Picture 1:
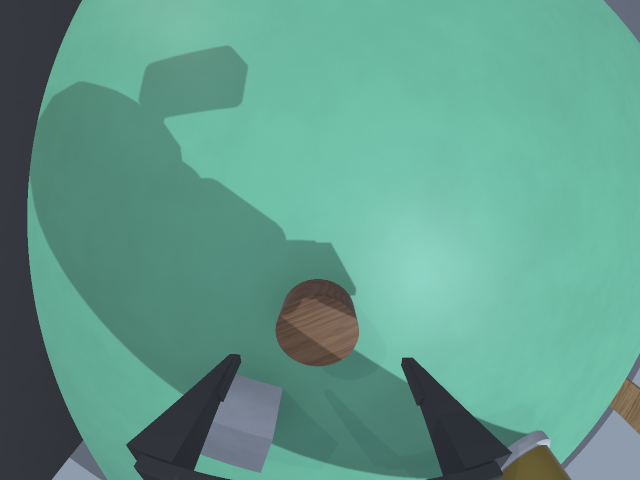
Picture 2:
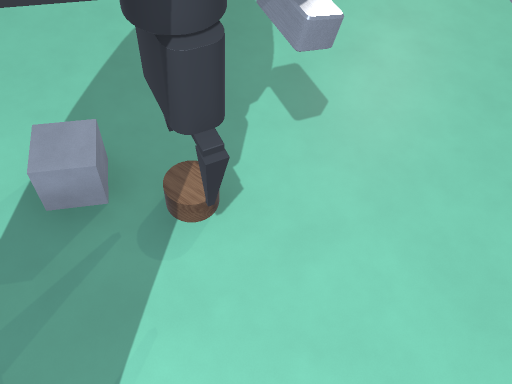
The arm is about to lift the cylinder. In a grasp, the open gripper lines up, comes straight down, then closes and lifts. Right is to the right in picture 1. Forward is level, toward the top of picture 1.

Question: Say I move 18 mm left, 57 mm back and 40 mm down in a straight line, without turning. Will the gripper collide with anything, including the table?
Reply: Yes
